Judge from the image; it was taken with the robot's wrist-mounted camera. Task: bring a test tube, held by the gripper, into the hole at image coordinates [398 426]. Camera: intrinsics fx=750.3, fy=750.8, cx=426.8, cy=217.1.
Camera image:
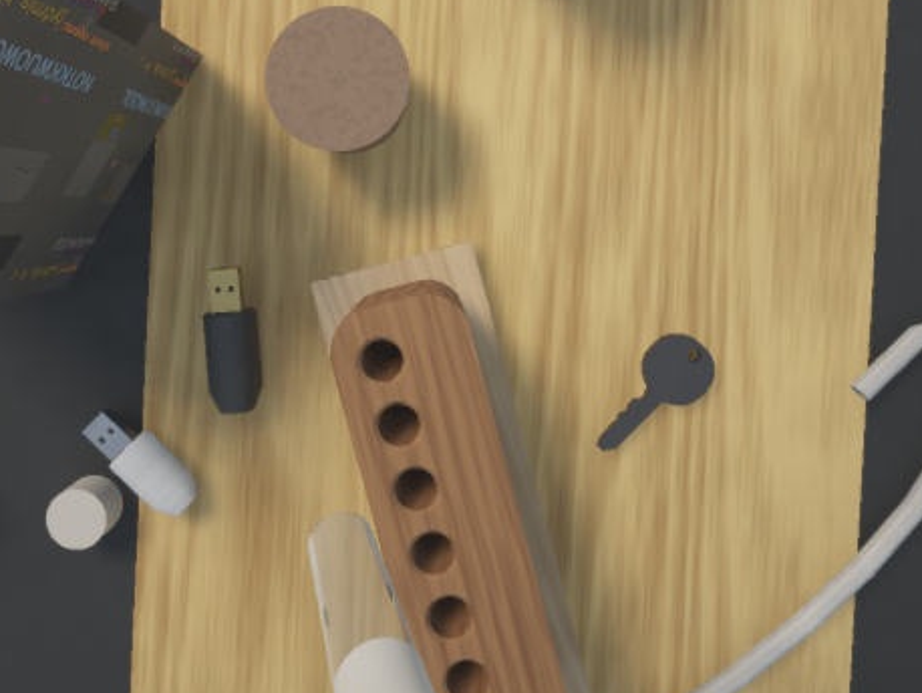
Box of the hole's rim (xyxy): [377, 405, 420, 447]
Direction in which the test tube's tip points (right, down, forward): [-0.24, -0.03, 0.97]
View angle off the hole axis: 16°
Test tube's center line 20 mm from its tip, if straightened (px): (317, 620)
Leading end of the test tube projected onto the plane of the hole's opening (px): (377, 408)
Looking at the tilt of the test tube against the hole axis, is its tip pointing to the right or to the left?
Left
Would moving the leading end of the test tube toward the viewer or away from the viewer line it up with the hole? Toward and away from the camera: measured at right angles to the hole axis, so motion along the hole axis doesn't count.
Away
